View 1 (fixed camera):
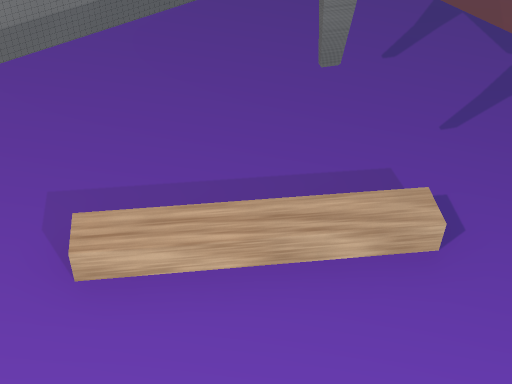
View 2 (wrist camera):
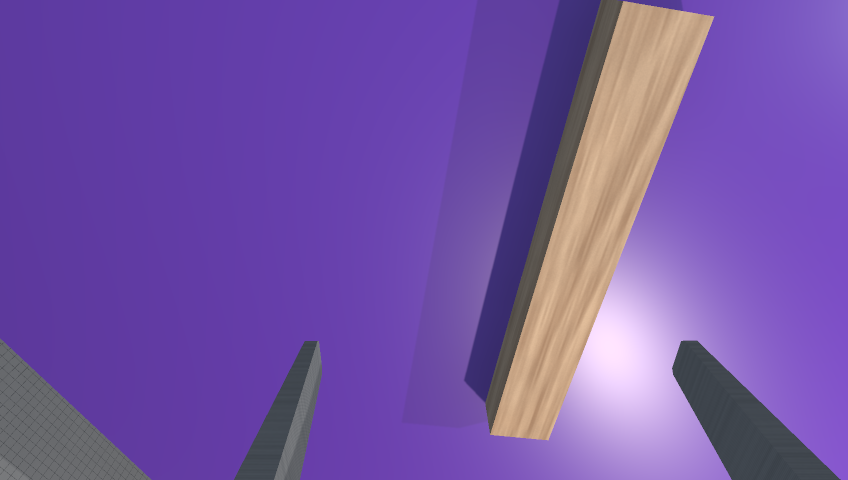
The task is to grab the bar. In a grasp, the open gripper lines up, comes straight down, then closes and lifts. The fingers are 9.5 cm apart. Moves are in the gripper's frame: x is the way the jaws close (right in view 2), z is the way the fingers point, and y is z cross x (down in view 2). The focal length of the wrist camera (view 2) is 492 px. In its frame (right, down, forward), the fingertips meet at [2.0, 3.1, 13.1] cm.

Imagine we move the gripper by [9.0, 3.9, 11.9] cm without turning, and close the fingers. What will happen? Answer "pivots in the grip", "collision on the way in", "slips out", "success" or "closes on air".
collision on the way in
